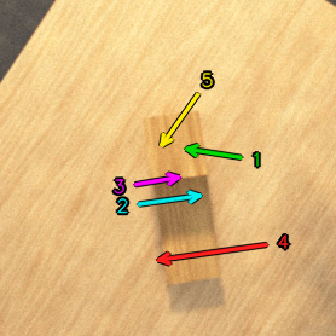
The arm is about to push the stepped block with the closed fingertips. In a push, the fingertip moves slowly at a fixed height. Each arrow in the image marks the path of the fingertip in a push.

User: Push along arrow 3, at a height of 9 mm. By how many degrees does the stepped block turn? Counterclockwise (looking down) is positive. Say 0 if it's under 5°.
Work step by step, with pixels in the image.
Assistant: The push goes from (135, 184) to (178, 177).
In the image, it goes mostly right.
The center of mass is at (180, 176).
The push's line passes through the center of mass.
Pushing right, through the center of mass, slides it with almost no turn.
Answer: 0
